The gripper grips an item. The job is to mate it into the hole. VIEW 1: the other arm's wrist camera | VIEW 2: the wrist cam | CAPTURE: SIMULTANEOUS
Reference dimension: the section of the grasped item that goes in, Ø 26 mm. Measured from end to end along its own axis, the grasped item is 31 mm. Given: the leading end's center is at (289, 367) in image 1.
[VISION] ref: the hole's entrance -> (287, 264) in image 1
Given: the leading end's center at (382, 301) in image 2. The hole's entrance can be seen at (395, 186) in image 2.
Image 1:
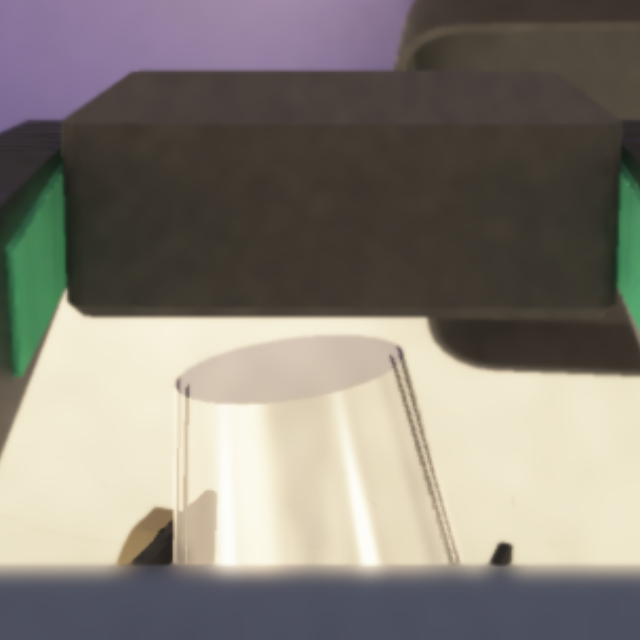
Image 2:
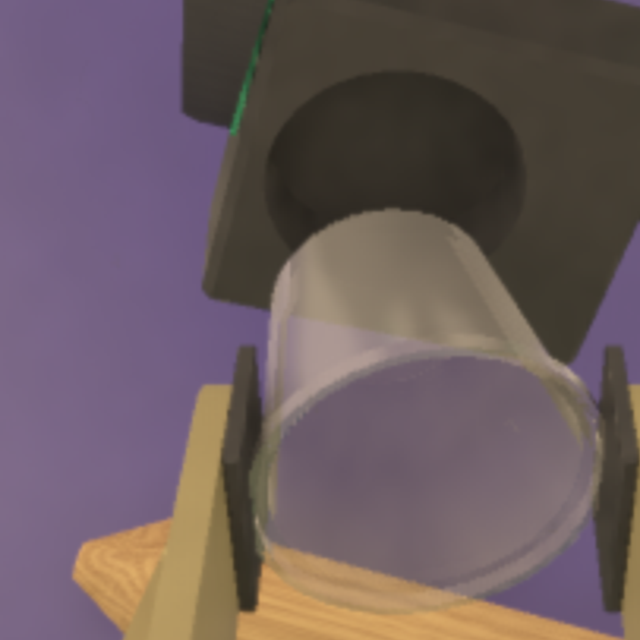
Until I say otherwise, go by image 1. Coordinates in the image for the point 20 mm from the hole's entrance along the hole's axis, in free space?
(288, 444)
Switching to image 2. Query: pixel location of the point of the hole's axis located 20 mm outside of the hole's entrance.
(402, 287)
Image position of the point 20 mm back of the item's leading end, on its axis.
(412, 416)
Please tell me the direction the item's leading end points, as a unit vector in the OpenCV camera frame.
[-0.18, -0.62, 0.76]
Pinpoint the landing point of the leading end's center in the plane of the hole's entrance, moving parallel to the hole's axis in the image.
(379, 233)
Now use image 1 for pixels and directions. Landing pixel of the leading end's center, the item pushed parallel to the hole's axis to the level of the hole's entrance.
(289, 249)
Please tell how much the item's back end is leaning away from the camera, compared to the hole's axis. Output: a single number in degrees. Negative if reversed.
-1.9
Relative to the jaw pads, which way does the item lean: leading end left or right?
left
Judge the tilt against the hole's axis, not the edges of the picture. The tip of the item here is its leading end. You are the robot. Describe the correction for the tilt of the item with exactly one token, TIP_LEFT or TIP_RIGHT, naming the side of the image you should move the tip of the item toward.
TIP_RIGHT
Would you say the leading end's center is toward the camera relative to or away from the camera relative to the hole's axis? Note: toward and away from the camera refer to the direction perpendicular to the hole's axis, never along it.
away
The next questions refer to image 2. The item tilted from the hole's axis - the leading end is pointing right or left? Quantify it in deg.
7.4° left
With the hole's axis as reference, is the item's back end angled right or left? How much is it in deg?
7.4° right
